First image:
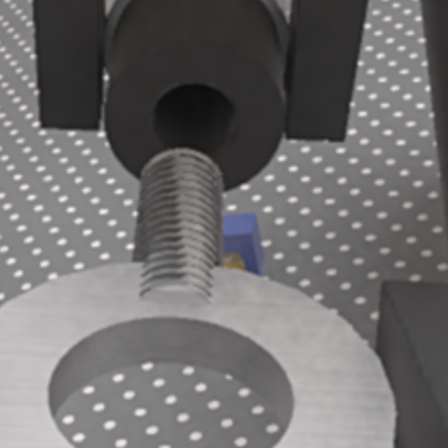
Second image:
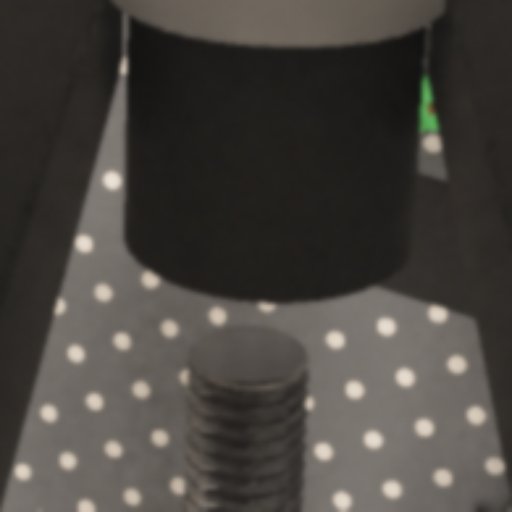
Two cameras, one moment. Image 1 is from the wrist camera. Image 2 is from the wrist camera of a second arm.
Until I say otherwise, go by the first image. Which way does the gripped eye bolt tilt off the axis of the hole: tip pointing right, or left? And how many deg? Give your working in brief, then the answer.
Tip at (181, 182)
30 mm back along its center line: (173, 345)
If it were straight, that would be at (175, 342)
The difference has a component of 2.0 px left
At about 10.01 px/mm, that's 2.0 / 10.01 = 0.2 mm
Its tail end leans asin(0.2 / 30) = 0° that way
Answer: 0 degrees
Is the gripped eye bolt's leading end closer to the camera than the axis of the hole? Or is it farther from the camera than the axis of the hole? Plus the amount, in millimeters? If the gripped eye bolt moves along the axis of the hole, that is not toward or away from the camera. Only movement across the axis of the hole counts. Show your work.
The first image: tip at (181, 182), hole at (193, 122)
The second image: tip at (249, 352), hole at (268, 240)
Let g be the gap along the axis, d the offset away from the first image's camera, and s the offset to the right in the first image
s ≈ -1.3 mm
In the first image it looks 7.1 mm out along the axis: 0.5 g + 0.87 d + 0.01 s = 7.1
In the second image it looks 8.9 mm out along the axis: 0.91 g - 0.41 d + 0.01 s = 8.9
Solving: g = 10.7 mm, d = 2.0 mm
Answer: Farther, 2.0 mm
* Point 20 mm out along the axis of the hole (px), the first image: (191, 211)
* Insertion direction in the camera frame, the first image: [0.04, -0.56, 0.83]
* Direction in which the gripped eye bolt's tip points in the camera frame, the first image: [0.04, -0.57, 0.82]
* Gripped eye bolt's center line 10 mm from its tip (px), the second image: (244, 464)
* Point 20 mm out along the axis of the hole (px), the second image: (260, 472)
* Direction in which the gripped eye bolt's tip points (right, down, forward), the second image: [0.04, -0.97, -0.24]
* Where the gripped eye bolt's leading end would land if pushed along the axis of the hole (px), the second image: (253, 228)
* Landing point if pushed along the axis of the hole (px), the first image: (183, 136)
